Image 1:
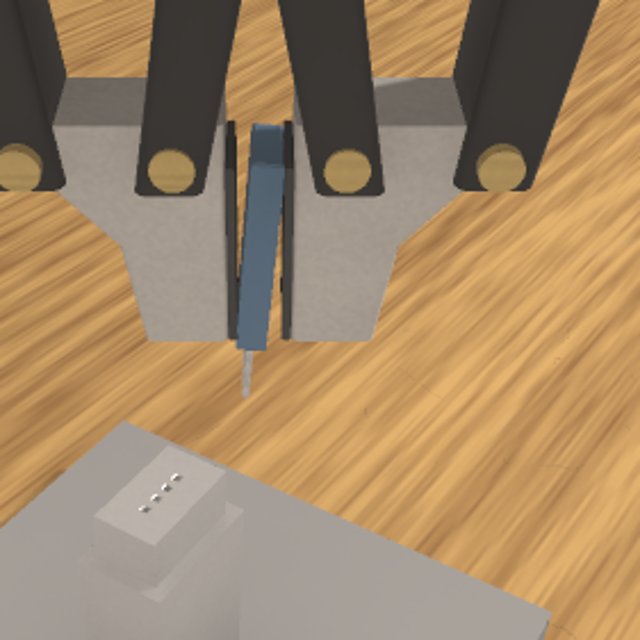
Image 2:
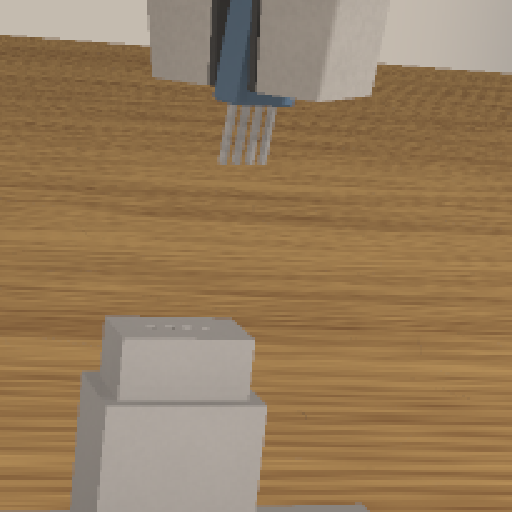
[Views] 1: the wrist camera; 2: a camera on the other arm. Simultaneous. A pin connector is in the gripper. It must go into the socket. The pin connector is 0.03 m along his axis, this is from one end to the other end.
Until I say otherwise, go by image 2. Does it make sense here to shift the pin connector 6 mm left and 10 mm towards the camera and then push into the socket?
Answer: No. That move goes the wrong way. Swing the pin connector's top 4° left, pivoting on its tip. Twist it 32° clockwise, as seen from its top. Shift the pin connector 6 mm left and 10 mm away from the camera. Then push it straight in.
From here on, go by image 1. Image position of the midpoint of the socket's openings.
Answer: (161, 493)
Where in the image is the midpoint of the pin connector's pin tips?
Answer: (245, 377)
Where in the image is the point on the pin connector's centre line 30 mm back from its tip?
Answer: (268, 146)
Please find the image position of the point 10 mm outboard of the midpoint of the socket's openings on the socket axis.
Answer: (160, 439)
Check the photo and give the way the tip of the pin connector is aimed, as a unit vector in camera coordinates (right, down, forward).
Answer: [-0.09, 0.78, 0.61]
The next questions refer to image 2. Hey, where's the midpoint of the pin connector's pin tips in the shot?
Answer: (242, 163)
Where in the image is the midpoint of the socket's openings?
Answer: (179, 327)
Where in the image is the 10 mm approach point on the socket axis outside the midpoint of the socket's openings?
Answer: (186, 254)
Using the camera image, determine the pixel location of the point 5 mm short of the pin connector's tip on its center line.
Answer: (249, 123)
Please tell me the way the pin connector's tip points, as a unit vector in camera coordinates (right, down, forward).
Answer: [-0.17, 0.96, 0.22]
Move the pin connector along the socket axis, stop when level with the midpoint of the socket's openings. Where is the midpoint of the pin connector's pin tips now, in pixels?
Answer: (221, 354)
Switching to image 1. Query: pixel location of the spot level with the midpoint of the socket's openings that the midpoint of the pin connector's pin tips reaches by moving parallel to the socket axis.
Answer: (240, 516)
